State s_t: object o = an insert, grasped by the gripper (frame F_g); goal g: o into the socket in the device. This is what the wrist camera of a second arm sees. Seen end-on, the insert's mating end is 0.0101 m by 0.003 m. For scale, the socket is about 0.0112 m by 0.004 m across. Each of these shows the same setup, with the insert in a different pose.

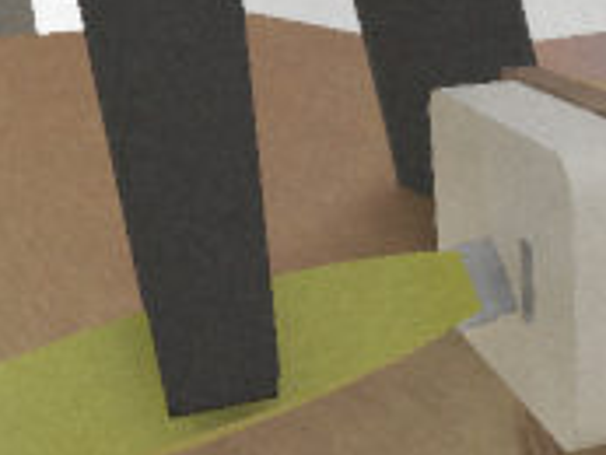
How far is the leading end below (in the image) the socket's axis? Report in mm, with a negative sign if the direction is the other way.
-2
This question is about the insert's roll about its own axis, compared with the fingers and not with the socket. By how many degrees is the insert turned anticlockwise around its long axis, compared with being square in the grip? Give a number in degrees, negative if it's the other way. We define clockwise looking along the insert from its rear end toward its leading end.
2

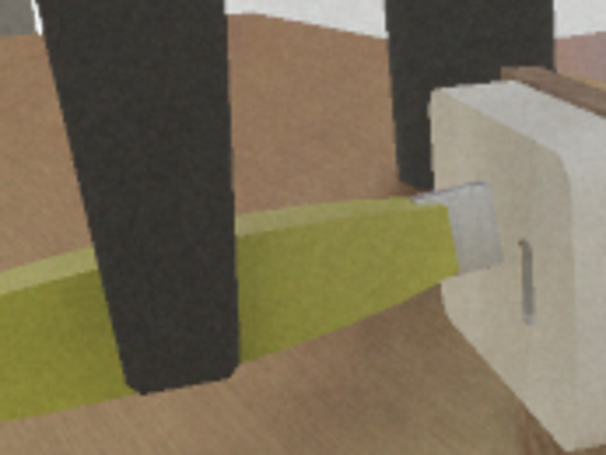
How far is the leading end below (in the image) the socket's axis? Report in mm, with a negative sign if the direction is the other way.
-8
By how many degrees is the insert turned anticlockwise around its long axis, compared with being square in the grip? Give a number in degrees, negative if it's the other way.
6

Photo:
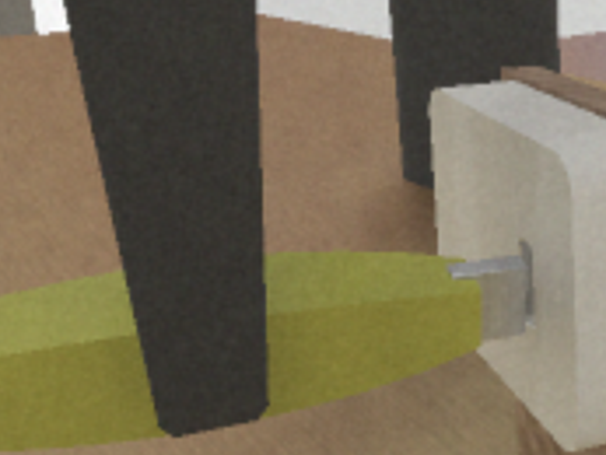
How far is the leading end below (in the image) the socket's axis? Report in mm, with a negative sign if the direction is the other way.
1
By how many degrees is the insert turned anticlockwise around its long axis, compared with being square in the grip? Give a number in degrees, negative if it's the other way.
-12

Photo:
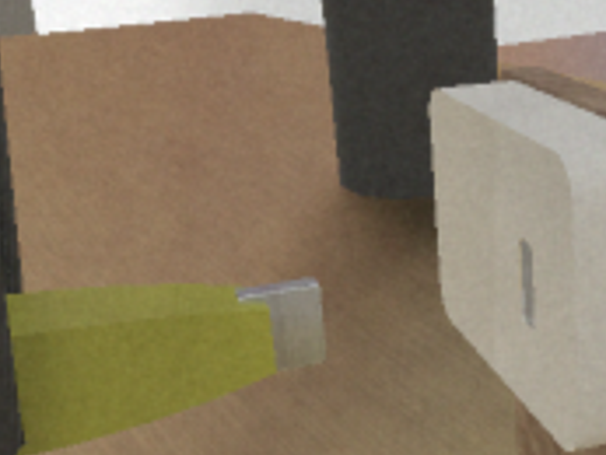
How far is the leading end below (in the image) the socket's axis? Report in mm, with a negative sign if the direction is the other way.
0

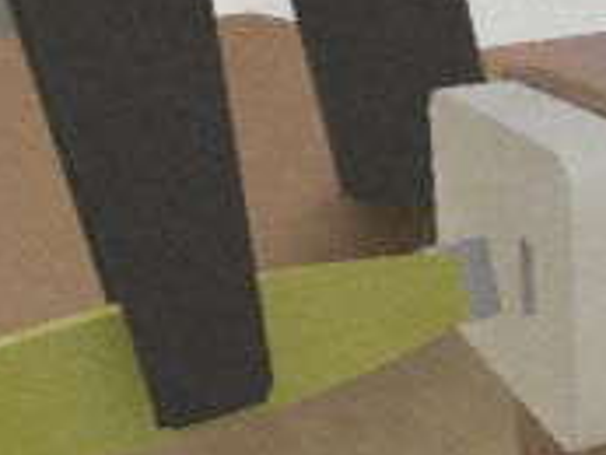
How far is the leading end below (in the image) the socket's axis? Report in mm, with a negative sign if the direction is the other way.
-2
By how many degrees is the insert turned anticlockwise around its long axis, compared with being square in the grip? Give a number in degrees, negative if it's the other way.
0

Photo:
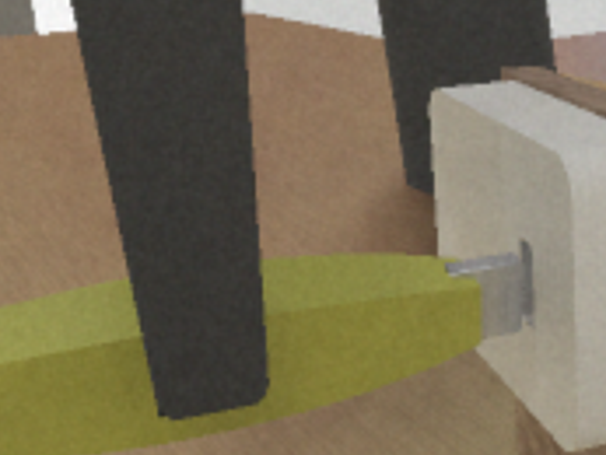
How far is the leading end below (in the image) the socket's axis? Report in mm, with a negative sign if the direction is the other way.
1
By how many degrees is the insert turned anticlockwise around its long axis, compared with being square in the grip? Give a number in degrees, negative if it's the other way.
-24

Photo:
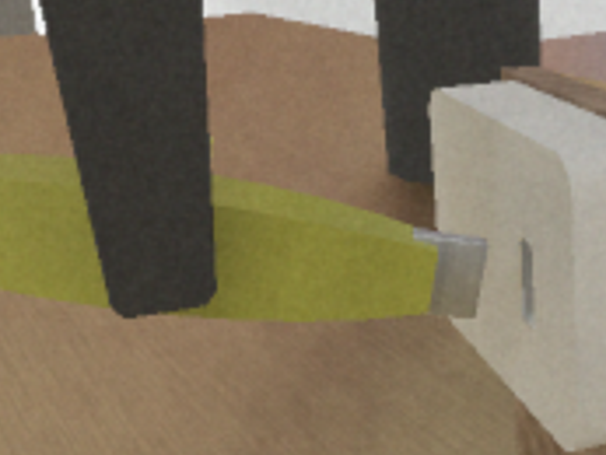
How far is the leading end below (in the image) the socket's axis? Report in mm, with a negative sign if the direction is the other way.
-2
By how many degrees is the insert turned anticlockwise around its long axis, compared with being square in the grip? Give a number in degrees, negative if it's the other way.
-2

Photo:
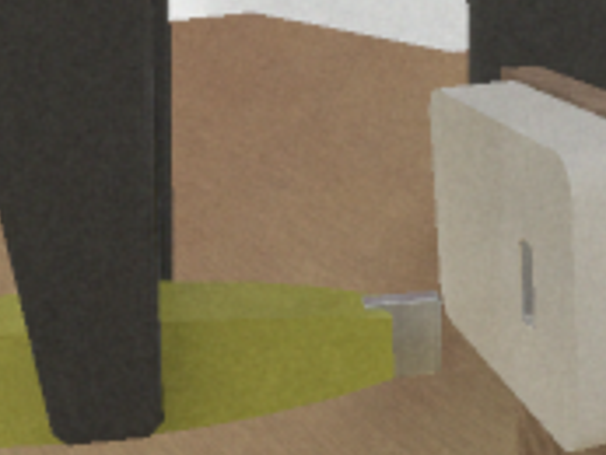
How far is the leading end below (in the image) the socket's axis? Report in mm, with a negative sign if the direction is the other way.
4
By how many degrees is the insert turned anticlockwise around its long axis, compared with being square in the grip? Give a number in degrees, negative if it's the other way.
0
